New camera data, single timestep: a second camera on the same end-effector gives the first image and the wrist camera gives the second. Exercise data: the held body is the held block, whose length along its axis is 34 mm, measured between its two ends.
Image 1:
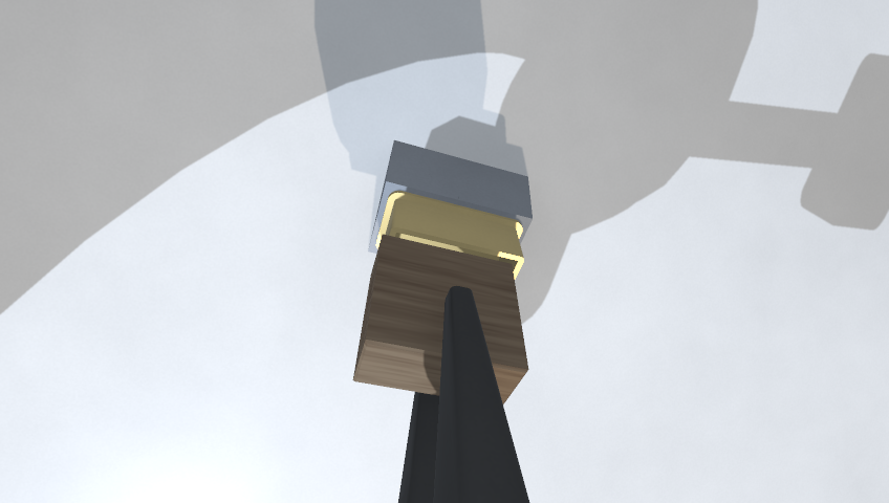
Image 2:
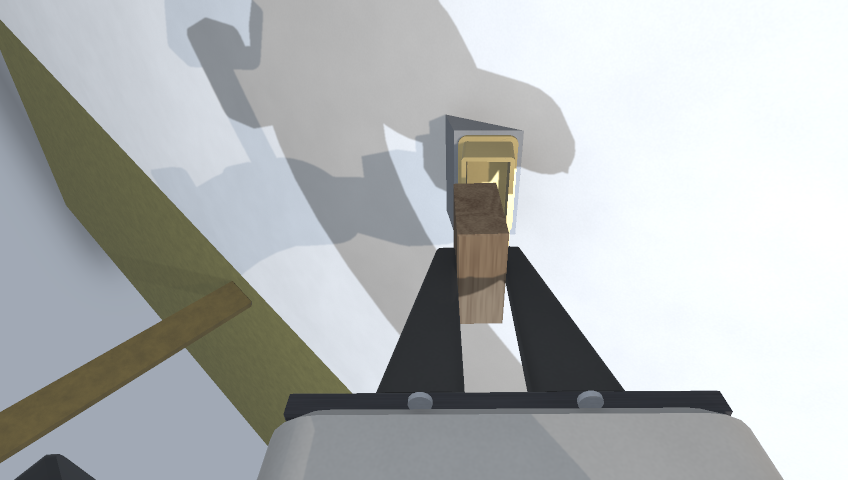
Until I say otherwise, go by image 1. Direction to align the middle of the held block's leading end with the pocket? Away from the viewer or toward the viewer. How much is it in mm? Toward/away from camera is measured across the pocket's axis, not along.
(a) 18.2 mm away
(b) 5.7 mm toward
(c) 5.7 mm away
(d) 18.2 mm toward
c
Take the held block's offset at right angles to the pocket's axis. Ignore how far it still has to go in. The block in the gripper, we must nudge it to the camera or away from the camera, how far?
Away from the camera, 5.7 mm.
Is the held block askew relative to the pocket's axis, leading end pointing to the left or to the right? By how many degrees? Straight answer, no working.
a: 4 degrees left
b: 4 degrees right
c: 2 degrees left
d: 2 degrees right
d
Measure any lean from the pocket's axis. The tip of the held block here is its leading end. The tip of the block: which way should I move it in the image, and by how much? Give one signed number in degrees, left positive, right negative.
2°
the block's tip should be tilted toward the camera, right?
no
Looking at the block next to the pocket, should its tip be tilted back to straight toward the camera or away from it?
Its tip should be tilted back away from the camera.
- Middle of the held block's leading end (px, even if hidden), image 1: (440, 268)
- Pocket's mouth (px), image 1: (450, 268)
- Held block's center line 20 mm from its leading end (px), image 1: (440, 325)
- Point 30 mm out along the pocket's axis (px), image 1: (455, 346)
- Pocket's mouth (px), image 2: (486, 205)
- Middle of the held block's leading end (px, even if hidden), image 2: (473, 225)
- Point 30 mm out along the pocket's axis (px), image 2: (486, 251)
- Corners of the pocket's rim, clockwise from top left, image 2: (466, 161), (510, 161), (504, 245), (465, 244)
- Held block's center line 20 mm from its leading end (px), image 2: (477, 256)
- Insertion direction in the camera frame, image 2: [0.11, -0.55, 0.83]
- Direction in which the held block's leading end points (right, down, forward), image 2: [0.02, -0.55, 0.84]
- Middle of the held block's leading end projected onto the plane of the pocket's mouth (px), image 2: (474, 215)
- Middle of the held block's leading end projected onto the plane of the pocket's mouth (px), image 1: (440, 252)
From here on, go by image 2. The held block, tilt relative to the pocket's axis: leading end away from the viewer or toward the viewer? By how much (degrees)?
0 degrees
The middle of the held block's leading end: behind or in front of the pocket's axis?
Behind
